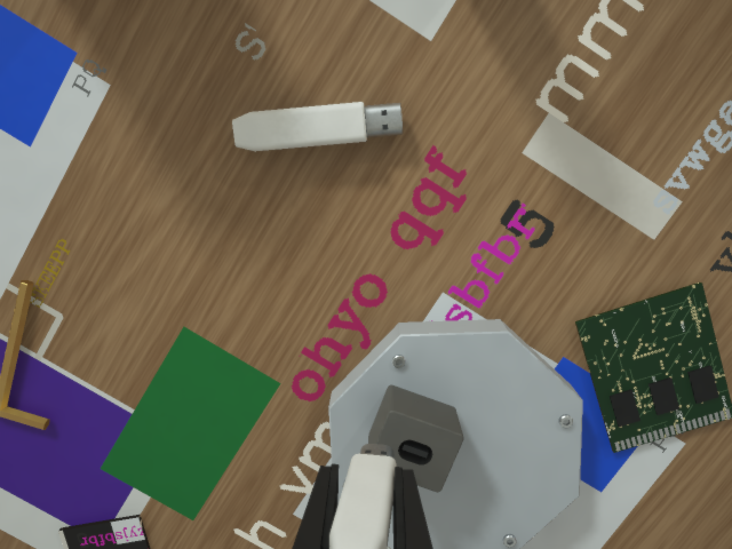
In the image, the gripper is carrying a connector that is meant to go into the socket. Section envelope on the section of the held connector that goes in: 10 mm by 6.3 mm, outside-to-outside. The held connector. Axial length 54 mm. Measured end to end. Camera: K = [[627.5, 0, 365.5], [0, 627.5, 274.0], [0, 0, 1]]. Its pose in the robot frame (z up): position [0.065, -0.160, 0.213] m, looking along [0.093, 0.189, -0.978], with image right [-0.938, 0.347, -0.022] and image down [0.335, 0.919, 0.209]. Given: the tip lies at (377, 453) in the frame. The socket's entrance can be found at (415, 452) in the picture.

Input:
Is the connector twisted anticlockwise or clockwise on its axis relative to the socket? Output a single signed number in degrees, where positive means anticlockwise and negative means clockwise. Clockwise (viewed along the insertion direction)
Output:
+18
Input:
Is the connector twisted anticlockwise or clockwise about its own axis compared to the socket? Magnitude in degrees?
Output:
Anticlockwise, 18 deg
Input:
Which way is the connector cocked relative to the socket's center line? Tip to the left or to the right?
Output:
Right
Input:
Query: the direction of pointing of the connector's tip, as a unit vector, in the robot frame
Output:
[-0.07, 0.07, -1.00]
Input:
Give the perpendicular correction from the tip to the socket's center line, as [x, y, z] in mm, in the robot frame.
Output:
[-9.4, 8.2, 0.0]
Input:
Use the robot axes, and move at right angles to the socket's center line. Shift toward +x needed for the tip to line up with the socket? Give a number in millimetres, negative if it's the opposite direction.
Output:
-9.4
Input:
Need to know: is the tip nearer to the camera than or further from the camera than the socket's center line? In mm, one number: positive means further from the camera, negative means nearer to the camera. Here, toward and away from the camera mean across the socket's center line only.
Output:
-5.1
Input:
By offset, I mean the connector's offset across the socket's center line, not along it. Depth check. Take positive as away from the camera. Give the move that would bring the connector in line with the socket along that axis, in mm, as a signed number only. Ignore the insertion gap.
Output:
+5.1
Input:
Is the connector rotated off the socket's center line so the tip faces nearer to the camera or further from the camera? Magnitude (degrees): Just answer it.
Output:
Further, 3 deg
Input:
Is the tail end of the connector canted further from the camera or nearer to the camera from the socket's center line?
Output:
Nearer
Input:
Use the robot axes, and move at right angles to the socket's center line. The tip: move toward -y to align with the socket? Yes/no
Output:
No
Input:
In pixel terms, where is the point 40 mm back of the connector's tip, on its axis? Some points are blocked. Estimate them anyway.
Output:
(361, 532)
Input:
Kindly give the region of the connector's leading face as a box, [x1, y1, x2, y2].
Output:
[360, 443, 394, 464]
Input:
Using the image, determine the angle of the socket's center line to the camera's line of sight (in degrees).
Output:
28 deg
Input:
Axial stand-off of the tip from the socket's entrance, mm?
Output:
9.3 mm
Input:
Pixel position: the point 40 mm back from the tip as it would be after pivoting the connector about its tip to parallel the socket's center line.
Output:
(376, 539)
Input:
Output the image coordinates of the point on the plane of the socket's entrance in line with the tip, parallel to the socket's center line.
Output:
(377, 438)
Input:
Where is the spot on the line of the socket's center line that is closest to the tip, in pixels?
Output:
(417, 468)
